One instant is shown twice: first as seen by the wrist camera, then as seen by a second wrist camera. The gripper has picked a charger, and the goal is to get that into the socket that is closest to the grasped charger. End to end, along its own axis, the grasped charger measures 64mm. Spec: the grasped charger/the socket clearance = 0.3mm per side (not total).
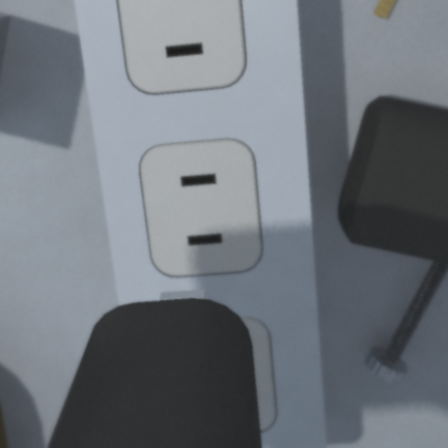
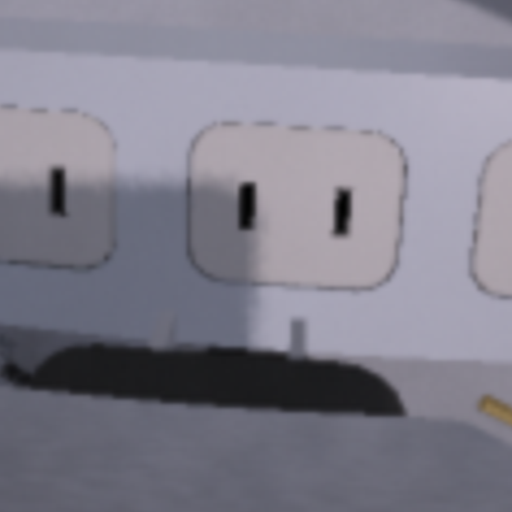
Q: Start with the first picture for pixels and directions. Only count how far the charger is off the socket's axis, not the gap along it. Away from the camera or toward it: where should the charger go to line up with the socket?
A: Toward it
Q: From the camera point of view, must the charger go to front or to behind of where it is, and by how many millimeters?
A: To front, 5 mm
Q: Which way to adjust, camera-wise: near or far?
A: Near.
